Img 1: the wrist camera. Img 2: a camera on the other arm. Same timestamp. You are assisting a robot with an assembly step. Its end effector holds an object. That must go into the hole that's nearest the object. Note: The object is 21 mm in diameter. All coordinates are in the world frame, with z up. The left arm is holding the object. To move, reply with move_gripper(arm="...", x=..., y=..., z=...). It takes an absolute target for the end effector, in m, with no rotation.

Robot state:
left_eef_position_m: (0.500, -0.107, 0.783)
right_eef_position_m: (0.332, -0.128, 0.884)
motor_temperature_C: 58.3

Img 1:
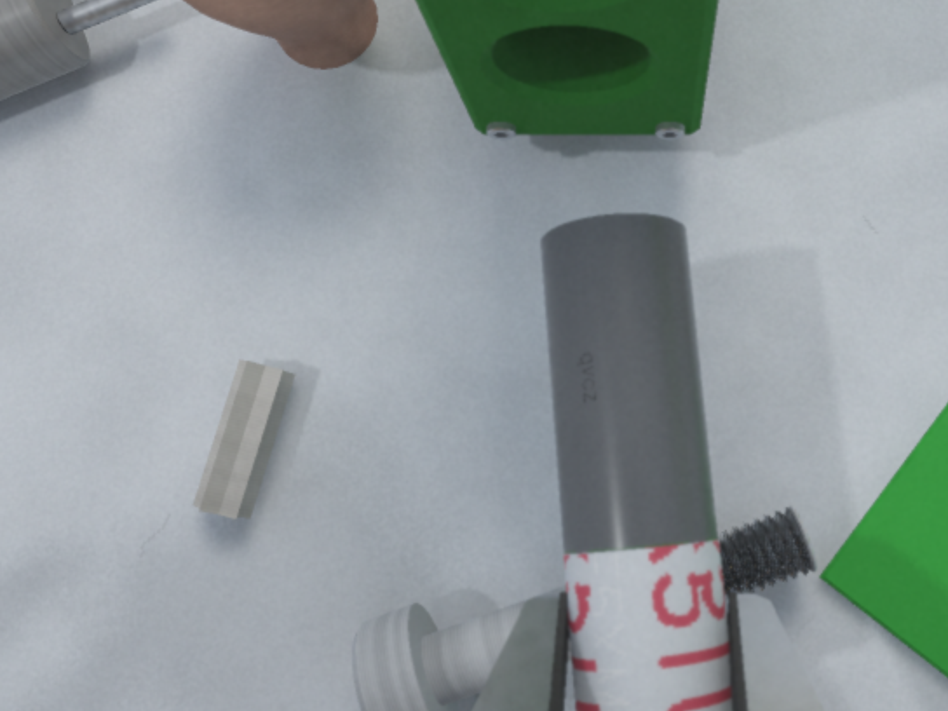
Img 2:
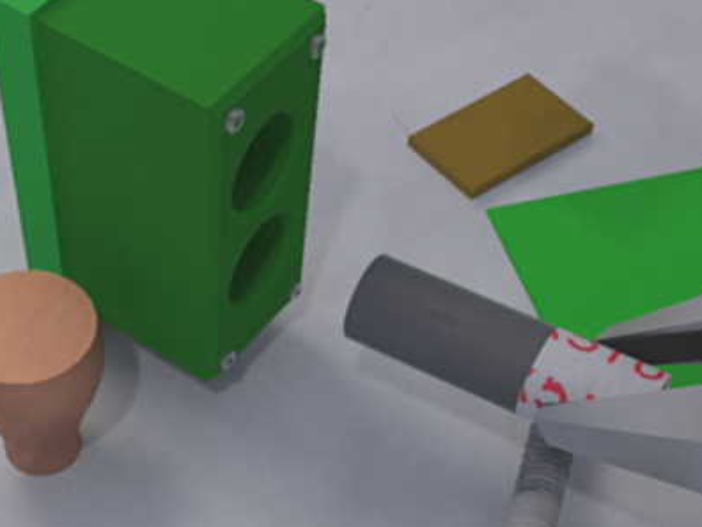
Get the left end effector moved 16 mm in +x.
move_gripper(arm="left", x=0.516, y=-0.107, z=0.783)
